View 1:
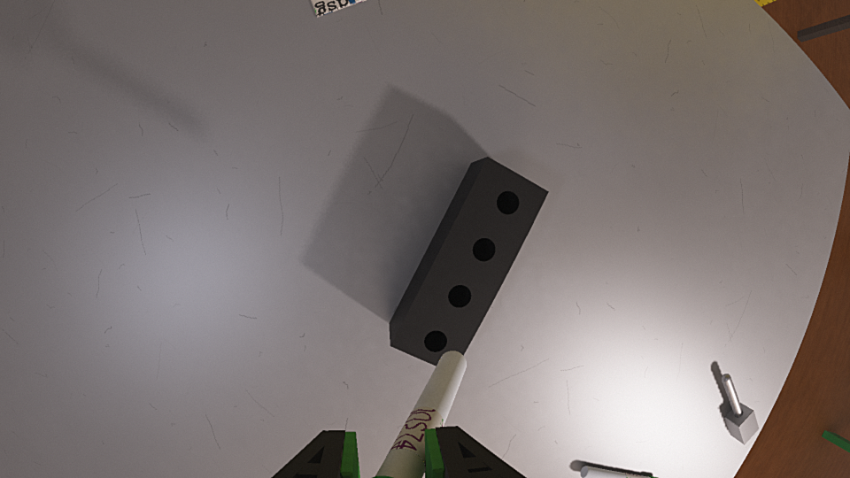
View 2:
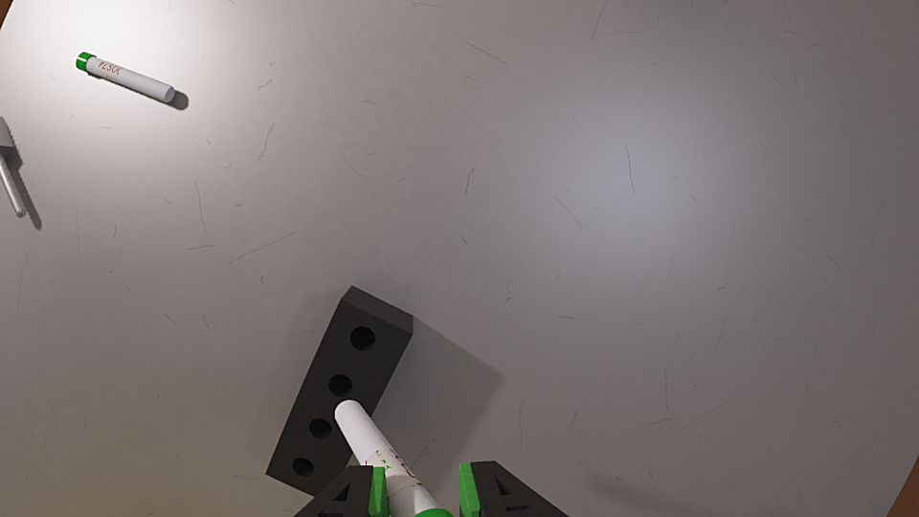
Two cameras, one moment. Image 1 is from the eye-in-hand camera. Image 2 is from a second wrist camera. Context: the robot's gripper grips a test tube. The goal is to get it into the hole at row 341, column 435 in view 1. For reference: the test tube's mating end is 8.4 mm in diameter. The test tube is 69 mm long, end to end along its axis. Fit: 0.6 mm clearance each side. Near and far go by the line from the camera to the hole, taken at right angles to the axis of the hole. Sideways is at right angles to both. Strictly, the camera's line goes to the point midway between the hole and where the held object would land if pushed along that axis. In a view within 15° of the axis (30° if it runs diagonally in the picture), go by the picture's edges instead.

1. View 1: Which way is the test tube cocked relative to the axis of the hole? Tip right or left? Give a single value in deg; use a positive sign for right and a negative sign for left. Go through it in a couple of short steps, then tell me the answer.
Tip at [453, 361]
50 mm back along its center line: [407, 461]
If it were straight, that would be at [494, 452]
The difference has a component of 84.4 px left
At about 4.91 px/mm, that's 84.4 / 4.91 = 17.2 mm
Its rear end leans asin(17.2 / 50) = 20° that way, so its tip points right
Answer: 20
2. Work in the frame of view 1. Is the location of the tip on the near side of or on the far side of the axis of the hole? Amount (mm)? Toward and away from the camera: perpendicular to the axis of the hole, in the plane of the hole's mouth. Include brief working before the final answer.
View 1: tip at [453, 361], hole at [435, 341]
View 2: tip at [348, 412], hole at [362, 338]
Let g be the gap along the axis, d the offset away from view 1's camera, and s the offset to the right in view 1
s ≈ 3.3 mm
In view 1 it looks 8.0 mm out along the axis: 0.36 g + 0.93 d - 0.02 s = 8.0
In view 2 it looks 21.7 mm out along the axis: 0.3 g - 0.69 d + 0.66 s = 21.7
Solving: g = 45.0 mm, d = -8.7 mm
Answer: Near side, 8.7 mm
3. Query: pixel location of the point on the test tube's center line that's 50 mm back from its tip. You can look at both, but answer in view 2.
[407, 501]
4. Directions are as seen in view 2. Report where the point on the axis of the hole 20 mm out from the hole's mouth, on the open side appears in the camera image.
[356, 354]
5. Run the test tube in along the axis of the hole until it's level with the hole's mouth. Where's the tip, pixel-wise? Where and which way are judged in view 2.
[364, 362]
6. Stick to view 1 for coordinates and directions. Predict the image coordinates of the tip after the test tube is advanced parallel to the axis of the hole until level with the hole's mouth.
[435, 320]
